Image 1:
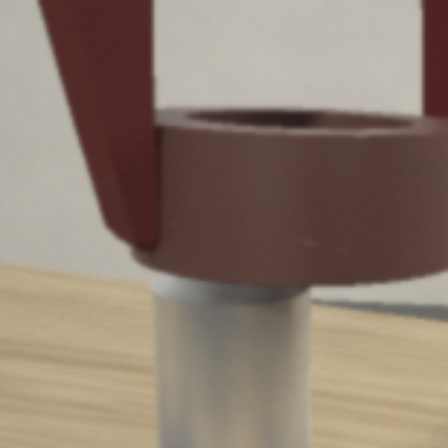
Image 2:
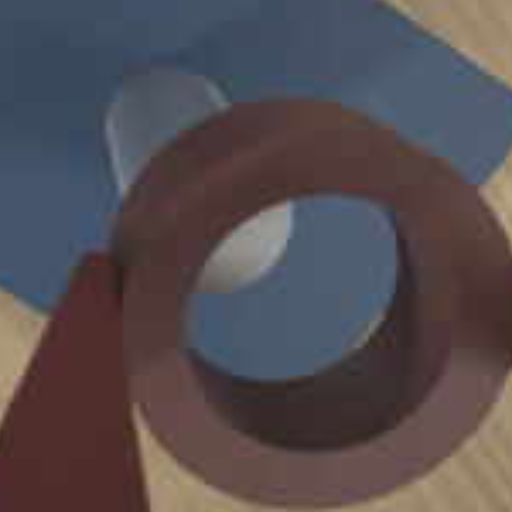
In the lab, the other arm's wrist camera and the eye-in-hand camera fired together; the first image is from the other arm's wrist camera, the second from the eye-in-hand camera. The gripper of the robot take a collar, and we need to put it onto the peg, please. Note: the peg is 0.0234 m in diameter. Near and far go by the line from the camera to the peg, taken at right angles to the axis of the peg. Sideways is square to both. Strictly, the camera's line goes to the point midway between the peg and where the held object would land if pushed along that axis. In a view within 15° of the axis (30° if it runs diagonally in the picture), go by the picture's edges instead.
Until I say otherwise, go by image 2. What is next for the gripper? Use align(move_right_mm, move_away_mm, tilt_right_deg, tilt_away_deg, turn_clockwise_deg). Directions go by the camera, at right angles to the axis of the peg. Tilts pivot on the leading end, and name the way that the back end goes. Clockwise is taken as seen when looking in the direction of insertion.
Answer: align(-5.2, -9.3, -2, 2, 0)
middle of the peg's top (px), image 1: (232, 284)
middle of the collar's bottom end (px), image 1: (304, 252)
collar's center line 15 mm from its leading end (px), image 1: (303, 153)
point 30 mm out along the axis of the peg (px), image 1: (228, 84)
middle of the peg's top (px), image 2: (211, 219)
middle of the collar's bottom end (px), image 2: (280, 270)
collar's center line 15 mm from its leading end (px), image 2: (310, 311)
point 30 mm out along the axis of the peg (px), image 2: (254, 308)
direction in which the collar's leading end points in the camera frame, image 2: [-0.04, -0.21, 0.98]
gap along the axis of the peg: 5 mm
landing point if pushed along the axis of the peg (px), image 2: (271, 256)
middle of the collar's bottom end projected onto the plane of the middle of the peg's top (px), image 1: (304, 285)
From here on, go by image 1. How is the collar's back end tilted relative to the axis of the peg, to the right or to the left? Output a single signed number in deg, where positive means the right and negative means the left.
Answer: -0.1
